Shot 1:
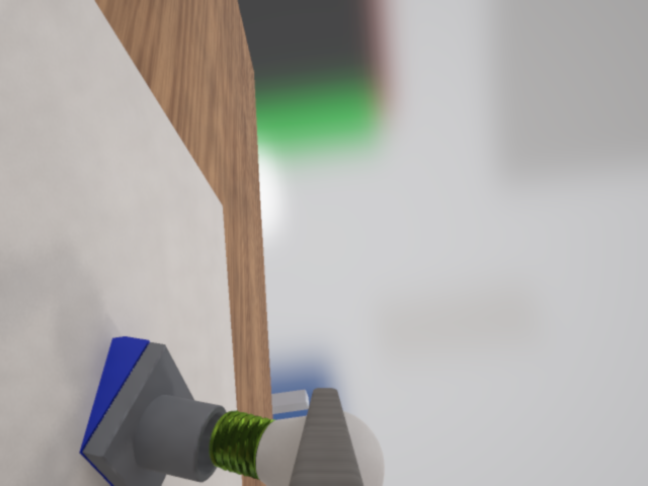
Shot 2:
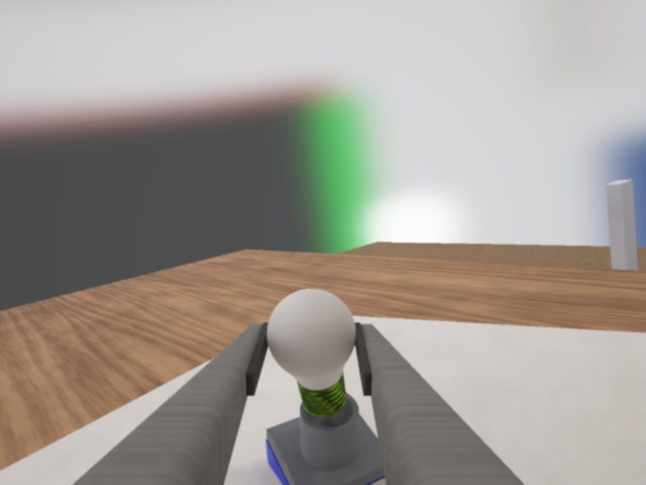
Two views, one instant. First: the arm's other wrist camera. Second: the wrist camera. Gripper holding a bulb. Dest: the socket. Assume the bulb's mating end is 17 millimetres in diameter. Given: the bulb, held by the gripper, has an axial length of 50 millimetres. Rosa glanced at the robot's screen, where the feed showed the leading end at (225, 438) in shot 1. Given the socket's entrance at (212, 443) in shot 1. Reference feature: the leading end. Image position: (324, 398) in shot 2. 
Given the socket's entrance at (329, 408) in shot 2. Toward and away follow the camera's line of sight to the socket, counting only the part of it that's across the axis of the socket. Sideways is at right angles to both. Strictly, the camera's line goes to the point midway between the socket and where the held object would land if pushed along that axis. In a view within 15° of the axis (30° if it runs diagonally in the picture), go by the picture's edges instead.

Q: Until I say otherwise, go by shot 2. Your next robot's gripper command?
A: Swing the bulb's tail end 7° right and 11° away from the camera, pivoting on its leading end. Shift the bulb 0.2 cm right and 0.1 cm towards the camera. Then slide it straight in.
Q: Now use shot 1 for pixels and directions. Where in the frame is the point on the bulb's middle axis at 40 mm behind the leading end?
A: (346, 469)
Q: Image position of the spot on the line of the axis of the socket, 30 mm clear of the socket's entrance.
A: (307, 463)
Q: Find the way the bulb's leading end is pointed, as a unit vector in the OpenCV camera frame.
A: [-0.89, -0.02, 0.46]
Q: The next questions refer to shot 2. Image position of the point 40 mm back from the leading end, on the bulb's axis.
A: (309, 323)
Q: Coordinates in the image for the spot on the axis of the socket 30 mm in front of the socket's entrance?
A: (329, 343)
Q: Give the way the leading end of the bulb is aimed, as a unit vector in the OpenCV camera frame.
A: [0.12, 0.79, 0.60]
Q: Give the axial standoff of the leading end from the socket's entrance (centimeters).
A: 0.4 cm
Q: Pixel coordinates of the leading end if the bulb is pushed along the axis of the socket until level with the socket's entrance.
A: (324, 406)
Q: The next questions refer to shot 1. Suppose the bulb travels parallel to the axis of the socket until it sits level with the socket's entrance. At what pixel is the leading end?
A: (214, 435)
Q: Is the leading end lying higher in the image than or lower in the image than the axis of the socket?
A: higher
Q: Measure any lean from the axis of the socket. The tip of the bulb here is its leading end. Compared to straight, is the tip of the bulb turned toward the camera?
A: No
